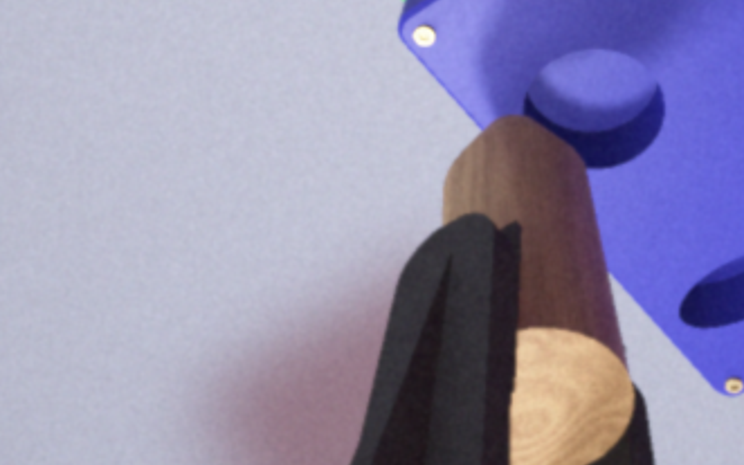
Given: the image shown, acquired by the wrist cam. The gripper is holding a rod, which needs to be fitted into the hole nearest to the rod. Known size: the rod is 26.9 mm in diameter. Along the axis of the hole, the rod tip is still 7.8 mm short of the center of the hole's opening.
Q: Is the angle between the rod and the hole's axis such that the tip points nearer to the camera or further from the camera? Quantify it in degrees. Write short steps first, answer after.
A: If it were straight, the rod would be seen about 36° from end-on
It's seen about 33° from end-on
Its rear end leans 36 - 33 = 3° nearer to the camera, so its tip points further from the camera
=> Further, 3°
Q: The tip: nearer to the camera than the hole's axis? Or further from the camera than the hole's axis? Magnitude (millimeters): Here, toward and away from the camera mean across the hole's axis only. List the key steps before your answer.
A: Tip at (512, 143), hole at (594, 111)
Gap along the axis ≈ 7.8 mm
Pushed straight in, it lands at (513, 120)
Its miss has a component of 8.4 px further from the camera
Scale that way ≈ 4.1 px/mm
Offset = 8.4 / 4.1 = 2.0 mm
=> Further, 2.0 mm
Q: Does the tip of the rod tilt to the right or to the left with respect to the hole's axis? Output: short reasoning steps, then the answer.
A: Tip at (512, 143)
50 mm back along its center line: (528, 328)
If it were straight, that would be at (500, 341)
The difference has a component of 28.5 px to the right
At about 6.65 px/mm, that's 28.5 / 6.65 = 4.3 mm
Its rear end leans asin(4.3 / 50) = 5° that way, so its tip points to the left
=> Left
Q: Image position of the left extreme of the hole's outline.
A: (522, 112)
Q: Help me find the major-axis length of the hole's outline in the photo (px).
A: 142 px
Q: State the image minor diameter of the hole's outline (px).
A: 119 px
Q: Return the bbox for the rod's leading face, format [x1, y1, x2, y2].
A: [479, 114, 545, 171]
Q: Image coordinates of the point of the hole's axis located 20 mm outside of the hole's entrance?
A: (598, 172)
